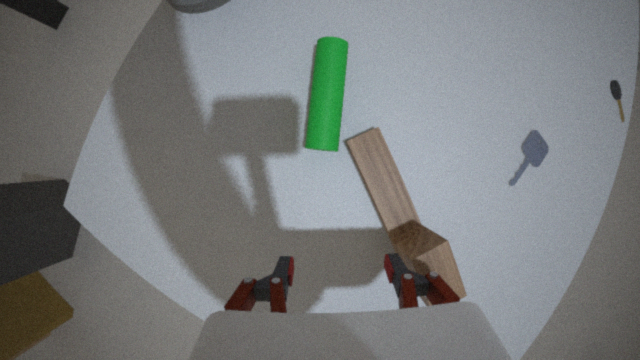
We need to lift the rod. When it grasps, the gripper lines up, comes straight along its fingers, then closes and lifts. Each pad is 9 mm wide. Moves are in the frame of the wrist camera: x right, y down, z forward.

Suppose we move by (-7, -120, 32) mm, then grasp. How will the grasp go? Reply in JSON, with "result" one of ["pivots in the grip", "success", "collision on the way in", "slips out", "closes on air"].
{"result": "success"}

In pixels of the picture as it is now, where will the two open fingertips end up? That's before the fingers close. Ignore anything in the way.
(288, 86) and (364, 85)

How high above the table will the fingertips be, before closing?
11 mm
